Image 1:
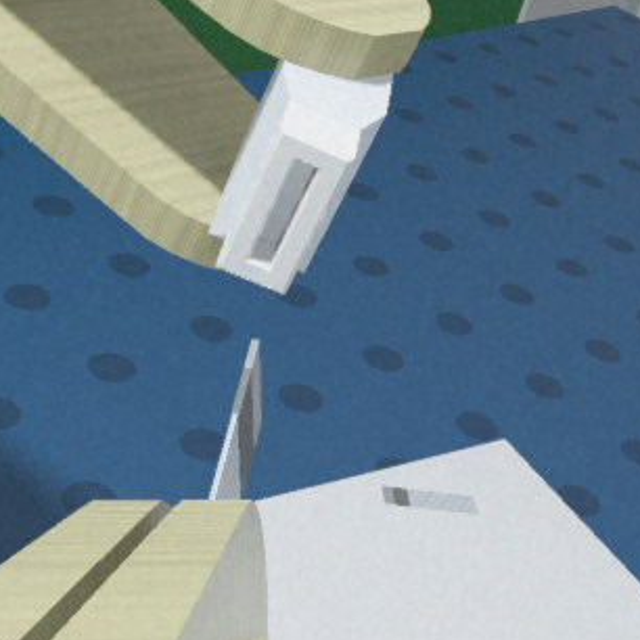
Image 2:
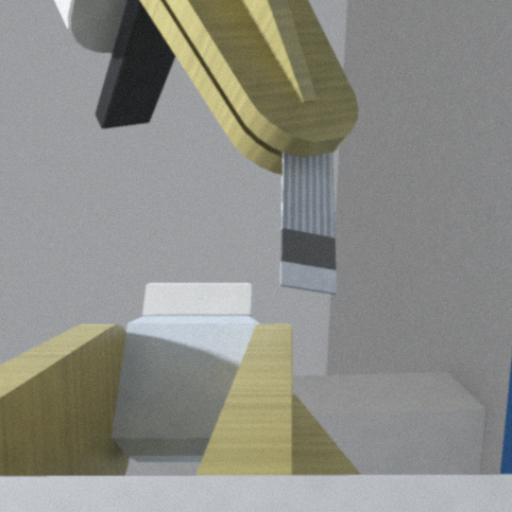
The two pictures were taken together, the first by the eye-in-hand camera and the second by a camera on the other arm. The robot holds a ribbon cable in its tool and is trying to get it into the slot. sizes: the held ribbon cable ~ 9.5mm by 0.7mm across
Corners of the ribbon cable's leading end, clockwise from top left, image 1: (251, 339), (259, 339), (261, 421), (254, 421)
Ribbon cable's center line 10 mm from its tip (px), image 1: (236, 456)
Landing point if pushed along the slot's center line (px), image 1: (260, 368)
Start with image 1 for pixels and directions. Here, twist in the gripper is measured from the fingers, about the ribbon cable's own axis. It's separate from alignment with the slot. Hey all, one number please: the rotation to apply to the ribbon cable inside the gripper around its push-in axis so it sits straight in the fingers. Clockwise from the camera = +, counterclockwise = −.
-3°
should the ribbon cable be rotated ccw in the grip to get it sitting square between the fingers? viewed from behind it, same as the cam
yes
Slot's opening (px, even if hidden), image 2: (202, 290)
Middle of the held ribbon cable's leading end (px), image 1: (256, 381)
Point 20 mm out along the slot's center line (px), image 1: (239, 364)
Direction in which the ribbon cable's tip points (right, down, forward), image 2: [0.00, 0.88, -0.48]
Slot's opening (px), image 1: (282, 216)
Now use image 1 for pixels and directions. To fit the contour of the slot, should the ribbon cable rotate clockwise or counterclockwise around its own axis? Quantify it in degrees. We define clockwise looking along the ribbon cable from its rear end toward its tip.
22 deg clockwise
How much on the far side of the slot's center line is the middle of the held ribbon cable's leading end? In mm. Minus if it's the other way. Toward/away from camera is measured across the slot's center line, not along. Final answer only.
16.5
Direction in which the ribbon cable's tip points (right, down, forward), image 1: [0.06, -0.58, 0.81]
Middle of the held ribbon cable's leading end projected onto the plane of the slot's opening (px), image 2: (308, 300)
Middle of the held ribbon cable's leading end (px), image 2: (308, 289)
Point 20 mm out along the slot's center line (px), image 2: (211, 178)
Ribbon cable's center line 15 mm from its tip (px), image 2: (308, 207)
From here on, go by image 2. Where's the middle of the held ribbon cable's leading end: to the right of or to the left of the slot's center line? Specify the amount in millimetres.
16.3 mm right
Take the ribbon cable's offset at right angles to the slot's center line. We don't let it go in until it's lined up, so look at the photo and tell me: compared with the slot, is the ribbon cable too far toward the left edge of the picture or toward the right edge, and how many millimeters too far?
Toward the right edge, 16.3 mm
